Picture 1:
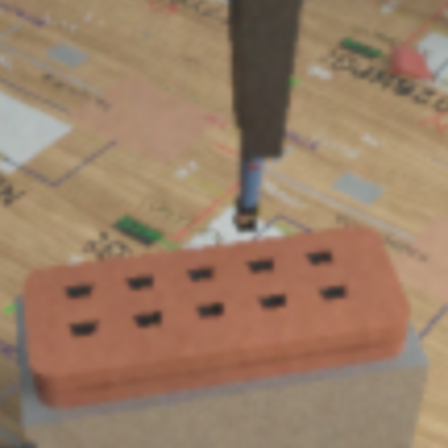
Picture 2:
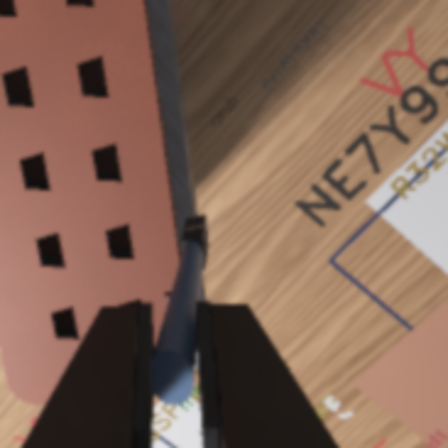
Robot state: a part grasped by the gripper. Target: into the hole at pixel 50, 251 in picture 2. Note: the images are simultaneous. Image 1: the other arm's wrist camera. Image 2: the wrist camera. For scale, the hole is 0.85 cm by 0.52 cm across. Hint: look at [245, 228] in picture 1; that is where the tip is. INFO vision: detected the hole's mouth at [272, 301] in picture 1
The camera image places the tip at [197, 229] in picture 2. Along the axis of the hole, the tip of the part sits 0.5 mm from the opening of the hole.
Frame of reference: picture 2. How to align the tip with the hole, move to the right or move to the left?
left
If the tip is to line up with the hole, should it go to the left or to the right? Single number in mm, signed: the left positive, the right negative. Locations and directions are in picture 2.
30
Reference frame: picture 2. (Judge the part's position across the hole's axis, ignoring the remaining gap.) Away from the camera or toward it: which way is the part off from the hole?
toward
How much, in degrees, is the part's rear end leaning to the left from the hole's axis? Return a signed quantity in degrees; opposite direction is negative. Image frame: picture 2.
6
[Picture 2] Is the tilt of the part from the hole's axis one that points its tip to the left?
no
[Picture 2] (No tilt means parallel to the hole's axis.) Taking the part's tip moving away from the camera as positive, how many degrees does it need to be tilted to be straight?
3°
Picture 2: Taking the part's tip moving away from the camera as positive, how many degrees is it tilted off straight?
-3°
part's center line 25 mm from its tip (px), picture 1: [251, 168]
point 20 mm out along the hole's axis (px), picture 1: [274, 249]
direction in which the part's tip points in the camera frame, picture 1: [-0.05, 0.59, 0.80]
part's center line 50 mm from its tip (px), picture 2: [172, 367]
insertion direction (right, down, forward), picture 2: [0.00, -0.37, 0.93]
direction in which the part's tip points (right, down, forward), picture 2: [0.11, -0.41, 0.91]
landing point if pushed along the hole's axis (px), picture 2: [197, 228]
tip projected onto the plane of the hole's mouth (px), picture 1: [245, 229]
